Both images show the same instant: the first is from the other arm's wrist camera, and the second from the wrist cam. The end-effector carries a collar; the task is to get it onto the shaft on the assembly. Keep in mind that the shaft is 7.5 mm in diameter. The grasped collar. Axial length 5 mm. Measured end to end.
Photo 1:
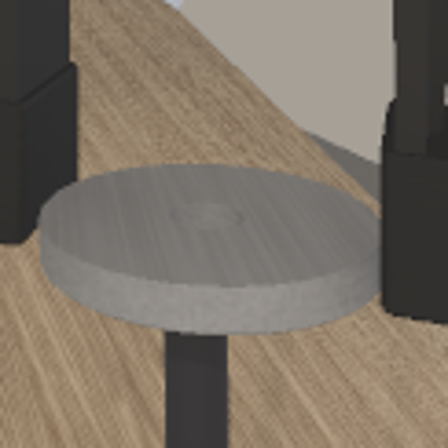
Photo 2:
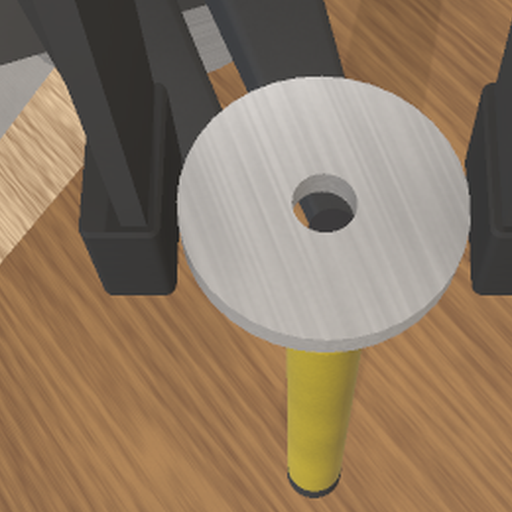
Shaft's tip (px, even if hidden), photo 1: (195, 285)
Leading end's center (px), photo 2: (322, 219)
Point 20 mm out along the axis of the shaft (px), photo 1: (192, 114)
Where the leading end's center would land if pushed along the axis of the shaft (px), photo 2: (322, 231)

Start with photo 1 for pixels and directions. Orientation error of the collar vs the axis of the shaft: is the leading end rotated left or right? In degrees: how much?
Right, 1°
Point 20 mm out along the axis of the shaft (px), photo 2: (339, 154)
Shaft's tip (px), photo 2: (333, 231)
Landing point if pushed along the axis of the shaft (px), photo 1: (208, 287)
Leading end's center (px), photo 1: (208, 257)

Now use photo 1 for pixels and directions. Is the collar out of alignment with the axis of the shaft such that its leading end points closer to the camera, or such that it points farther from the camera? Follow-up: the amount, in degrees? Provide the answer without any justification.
Closer, 1°

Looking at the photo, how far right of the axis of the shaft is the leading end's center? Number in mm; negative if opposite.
1.6

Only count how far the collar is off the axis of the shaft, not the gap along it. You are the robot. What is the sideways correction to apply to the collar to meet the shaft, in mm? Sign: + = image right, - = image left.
-1.6 mm
